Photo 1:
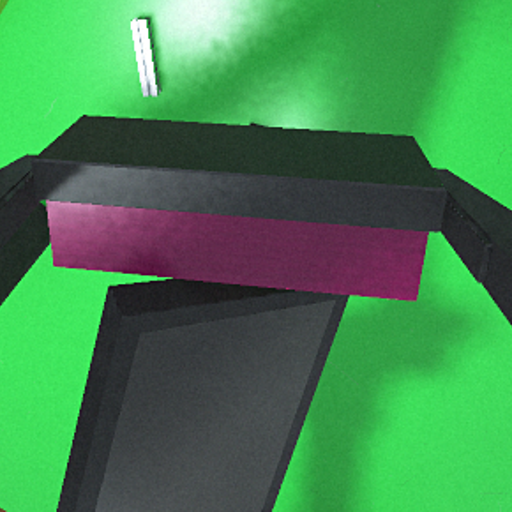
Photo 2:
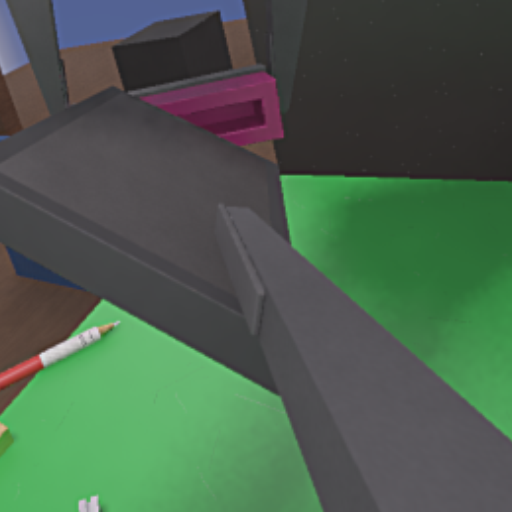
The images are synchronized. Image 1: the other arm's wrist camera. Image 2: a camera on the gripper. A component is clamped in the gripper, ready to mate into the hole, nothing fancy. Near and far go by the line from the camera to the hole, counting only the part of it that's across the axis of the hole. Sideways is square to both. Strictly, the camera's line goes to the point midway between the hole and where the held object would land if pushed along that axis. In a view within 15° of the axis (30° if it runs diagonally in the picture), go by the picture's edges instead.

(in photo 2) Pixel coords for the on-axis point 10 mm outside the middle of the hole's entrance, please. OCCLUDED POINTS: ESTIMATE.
[179, 138]
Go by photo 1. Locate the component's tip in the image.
[245, 283]
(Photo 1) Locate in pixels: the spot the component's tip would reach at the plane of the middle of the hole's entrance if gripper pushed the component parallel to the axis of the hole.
[246, 252]
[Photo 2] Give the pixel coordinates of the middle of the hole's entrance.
[176, 130]
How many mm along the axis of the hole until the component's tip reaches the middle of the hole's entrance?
9 mm
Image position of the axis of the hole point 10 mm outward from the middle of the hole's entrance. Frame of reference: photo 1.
[233, 286]
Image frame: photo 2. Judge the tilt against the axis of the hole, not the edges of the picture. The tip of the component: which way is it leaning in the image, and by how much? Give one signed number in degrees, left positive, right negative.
-11.1°
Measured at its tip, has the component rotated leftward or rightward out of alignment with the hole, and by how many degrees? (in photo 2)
Rightward, 11.1°
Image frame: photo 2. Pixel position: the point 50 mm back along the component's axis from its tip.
[166, 173]
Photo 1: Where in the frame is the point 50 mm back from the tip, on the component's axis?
[197, 443]
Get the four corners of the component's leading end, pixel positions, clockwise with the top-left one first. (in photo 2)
[112, 85], [278, 164], [265, 188], [102, 109]
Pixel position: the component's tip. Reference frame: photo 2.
[187, 135]
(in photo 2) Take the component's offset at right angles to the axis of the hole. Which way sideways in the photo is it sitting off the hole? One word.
right
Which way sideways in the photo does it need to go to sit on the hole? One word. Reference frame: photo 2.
left
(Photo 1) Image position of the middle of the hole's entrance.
[234, 251]
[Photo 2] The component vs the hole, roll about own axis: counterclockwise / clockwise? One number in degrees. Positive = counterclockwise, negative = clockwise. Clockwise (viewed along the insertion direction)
-35.5
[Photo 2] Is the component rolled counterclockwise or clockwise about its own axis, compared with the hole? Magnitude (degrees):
Clockwise, 35.5°
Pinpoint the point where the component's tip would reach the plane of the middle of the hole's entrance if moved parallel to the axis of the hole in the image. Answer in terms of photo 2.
[184, 129]
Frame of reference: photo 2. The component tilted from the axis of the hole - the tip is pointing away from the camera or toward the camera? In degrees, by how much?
Away, 9.3°
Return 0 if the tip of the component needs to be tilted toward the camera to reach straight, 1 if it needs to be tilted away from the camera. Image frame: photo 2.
0
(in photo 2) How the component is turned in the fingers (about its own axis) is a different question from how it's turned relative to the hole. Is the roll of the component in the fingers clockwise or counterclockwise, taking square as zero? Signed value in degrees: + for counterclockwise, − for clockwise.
-20.5
